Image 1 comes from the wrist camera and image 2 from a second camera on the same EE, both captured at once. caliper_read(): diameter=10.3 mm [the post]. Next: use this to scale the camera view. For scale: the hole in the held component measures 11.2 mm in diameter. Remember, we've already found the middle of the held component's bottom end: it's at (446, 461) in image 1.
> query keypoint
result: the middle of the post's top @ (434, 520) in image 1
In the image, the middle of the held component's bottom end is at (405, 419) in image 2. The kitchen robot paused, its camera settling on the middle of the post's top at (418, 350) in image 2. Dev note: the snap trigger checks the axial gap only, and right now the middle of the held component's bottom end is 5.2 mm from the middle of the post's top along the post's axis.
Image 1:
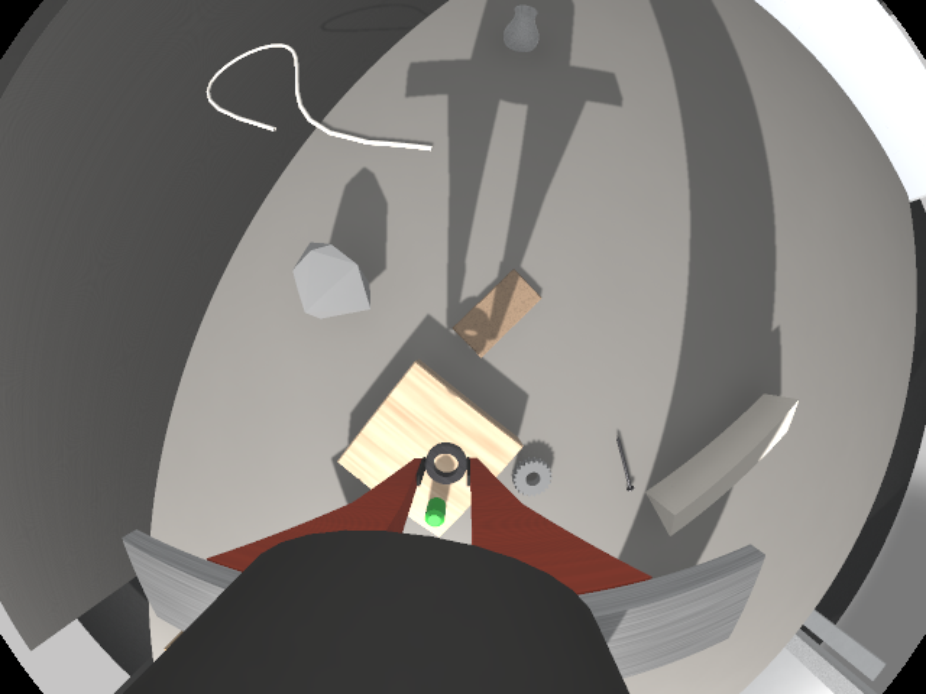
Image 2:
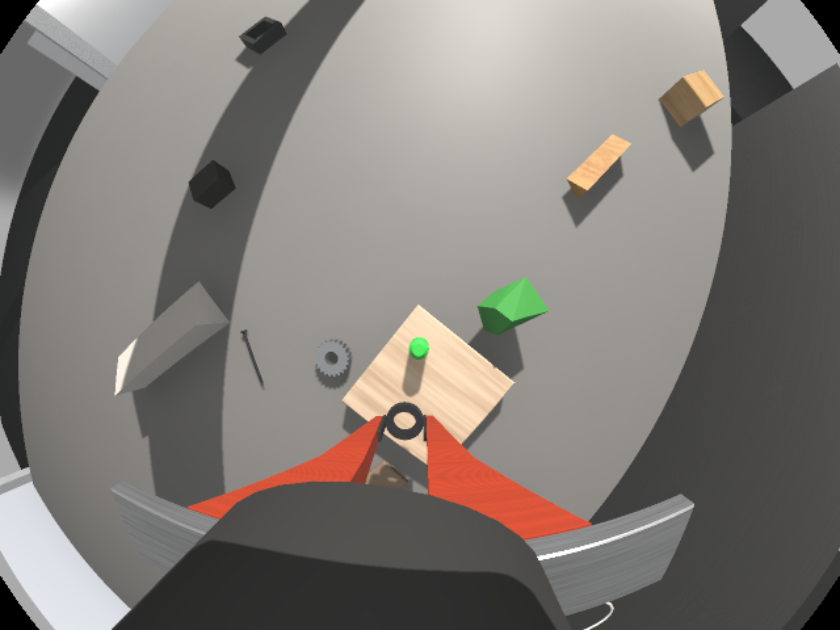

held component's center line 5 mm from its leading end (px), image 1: (445, 464)
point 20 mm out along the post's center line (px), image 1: (431, 541)
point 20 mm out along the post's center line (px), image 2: (417, 355)
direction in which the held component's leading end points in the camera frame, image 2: [0.01, -0.01, 1.00]
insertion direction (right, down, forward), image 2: [0.02, -0.01, 1.00]
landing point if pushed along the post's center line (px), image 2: (405, 415)
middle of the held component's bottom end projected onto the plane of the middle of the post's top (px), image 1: (446, 457)
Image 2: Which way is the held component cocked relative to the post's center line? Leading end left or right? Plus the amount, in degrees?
left, 1°
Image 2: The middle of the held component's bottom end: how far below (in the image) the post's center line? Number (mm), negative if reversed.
34
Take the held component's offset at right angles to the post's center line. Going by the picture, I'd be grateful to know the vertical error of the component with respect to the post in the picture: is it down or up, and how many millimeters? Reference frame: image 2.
Down, 34 mm
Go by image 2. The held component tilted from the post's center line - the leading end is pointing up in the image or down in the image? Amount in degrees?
0°
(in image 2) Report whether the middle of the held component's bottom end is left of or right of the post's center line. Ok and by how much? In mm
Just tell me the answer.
left, 7 mm
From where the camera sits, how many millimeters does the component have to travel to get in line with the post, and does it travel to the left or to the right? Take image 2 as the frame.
7 mm, to the right
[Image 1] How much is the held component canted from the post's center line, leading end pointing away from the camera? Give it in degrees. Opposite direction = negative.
0
